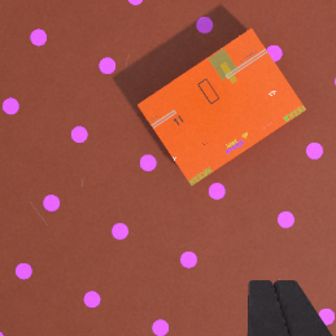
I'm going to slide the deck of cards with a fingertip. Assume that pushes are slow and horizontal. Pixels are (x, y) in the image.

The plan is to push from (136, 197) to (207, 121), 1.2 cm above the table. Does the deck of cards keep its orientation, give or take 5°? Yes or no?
Yes
